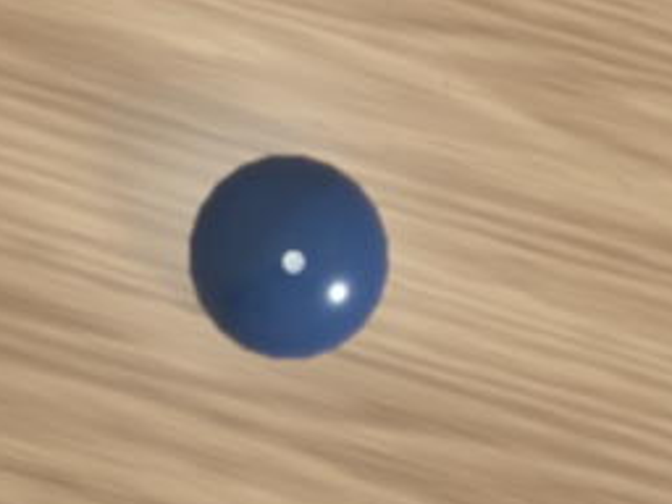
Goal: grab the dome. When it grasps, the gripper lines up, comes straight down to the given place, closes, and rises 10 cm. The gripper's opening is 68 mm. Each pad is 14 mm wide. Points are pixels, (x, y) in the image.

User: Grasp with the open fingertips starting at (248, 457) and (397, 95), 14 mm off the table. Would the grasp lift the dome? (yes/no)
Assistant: no
